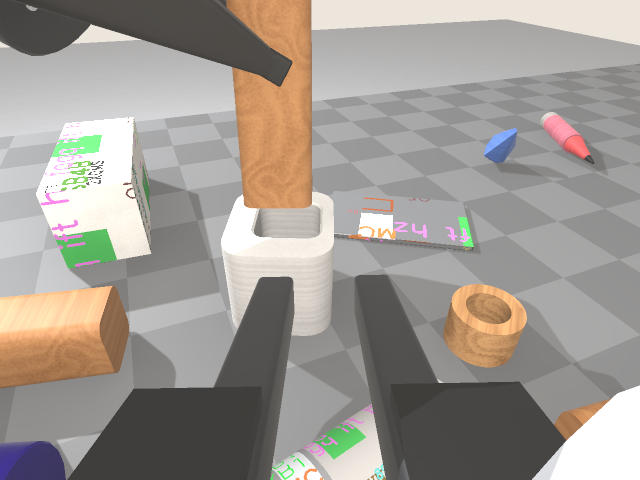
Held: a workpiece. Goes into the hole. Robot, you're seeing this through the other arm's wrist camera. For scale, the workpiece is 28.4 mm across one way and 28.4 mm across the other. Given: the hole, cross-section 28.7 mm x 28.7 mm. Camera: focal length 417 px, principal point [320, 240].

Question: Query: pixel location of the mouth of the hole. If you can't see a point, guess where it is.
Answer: [288, 218]
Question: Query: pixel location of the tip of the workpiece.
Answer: [279, 195]
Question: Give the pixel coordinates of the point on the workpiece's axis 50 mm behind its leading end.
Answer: [274, 72]
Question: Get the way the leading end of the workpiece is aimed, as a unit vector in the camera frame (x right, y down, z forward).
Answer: [-0.01, 0.88, 0.47]
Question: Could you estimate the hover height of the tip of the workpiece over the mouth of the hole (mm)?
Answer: 10.8 mm
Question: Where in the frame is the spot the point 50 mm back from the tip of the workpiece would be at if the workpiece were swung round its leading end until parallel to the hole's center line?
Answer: [273, 75]
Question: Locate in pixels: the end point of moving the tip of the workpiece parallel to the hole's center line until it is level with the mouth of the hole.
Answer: [280, 216]
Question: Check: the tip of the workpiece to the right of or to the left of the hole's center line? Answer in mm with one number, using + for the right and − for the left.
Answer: -3.4
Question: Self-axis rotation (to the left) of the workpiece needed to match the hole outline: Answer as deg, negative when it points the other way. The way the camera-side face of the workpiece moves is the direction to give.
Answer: 2
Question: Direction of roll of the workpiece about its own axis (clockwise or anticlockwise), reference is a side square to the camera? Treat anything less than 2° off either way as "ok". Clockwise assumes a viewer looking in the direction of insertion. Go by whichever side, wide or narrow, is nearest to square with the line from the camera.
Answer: Clockwise
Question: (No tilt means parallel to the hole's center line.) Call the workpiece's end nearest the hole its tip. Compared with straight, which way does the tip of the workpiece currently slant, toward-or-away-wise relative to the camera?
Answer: Toward the camera
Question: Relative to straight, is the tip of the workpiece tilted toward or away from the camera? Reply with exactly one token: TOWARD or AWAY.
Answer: TOWARD
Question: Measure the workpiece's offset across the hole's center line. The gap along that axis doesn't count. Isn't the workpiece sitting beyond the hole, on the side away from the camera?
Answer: Yes
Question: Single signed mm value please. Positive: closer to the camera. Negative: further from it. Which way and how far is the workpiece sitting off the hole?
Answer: -1.8
